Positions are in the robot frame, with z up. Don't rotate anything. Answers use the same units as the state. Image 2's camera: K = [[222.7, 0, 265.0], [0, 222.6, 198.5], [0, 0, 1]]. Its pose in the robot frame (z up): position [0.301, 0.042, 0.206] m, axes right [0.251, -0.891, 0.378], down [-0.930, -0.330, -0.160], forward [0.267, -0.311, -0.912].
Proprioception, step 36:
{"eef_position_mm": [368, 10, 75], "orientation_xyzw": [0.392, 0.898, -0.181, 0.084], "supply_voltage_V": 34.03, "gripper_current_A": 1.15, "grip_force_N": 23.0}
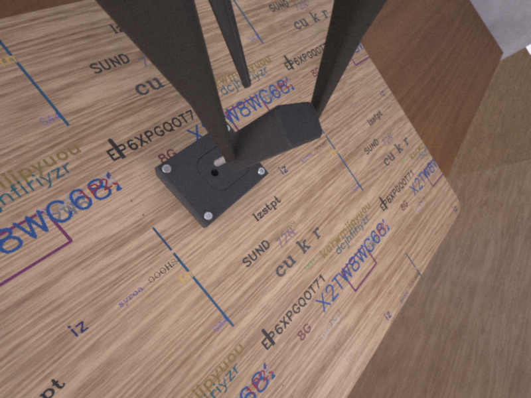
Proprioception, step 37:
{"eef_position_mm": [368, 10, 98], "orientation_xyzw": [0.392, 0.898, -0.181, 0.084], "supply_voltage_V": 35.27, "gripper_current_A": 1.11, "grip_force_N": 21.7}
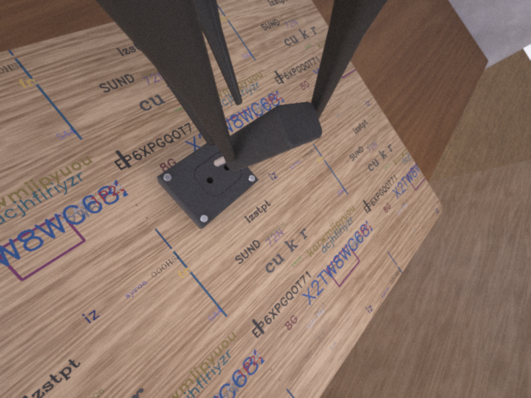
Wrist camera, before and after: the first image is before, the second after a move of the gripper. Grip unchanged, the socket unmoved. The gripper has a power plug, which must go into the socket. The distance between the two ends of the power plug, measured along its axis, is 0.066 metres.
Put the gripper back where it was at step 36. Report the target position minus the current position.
[0, 0, -23]
